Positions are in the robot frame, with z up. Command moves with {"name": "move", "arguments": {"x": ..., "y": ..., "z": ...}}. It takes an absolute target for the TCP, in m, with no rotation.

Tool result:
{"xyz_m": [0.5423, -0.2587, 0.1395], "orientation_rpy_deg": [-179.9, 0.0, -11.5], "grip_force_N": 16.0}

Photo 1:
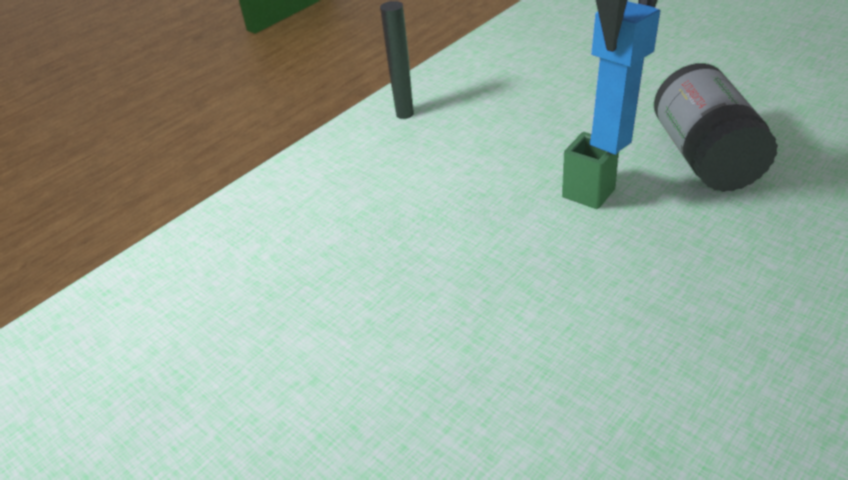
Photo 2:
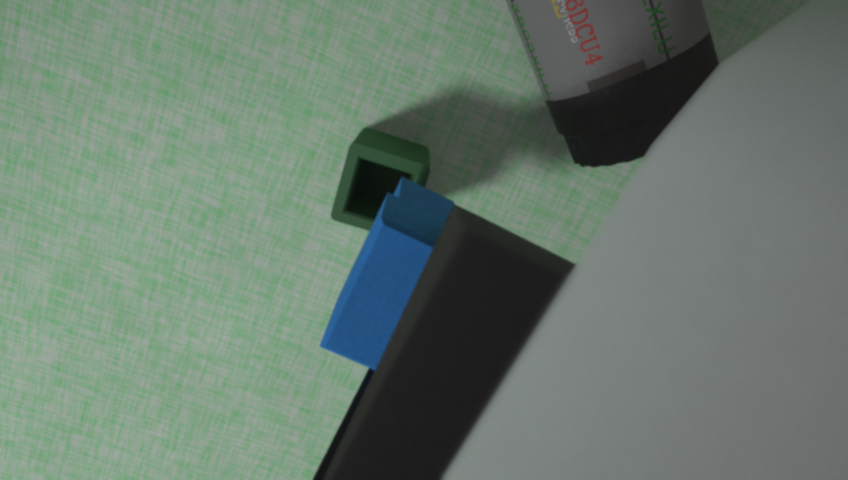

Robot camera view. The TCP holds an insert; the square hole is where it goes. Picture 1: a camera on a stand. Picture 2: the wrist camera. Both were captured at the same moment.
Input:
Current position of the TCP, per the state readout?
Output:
[0.5423, -0.2587, 0.1395]
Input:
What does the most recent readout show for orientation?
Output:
[-179.9, 0.0, -11.5]
